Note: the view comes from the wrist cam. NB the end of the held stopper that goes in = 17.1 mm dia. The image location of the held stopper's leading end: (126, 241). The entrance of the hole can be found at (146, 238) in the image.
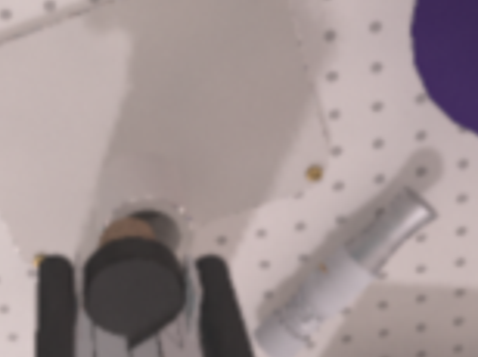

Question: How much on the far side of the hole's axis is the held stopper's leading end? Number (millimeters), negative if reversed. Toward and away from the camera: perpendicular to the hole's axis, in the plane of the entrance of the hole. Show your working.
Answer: Leading end at (126, 241), hole at (146, 238)
Gap along the axis ≈ 7.5 mm
Pushed straight in, it lands at (124, 224)
Its miss has a component of 16.9 px toward the camera
Scale that way ≈ 3.22 px/mm
Offset = 16.9 / 3.22 = 5.2 mm
So: -5.2

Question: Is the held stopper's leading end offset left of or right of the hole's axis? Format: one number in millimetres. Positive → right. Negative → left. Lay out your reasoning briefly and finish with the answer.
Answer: Leading end at (126, 241), hole at (146, 238)
Gap along the axis ≈ 7.5 mm
Pushed straight in, it lands at (124, 224)
Its miss has a component of 19.7 px left
Scale that way ≈ 3.87 px/mm
Offset = 19.7 / 3.87 = 5.1 mm
So: -5.1
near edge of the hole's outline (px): (142, 210)
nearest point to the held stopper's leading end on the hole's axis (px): (149, 255)
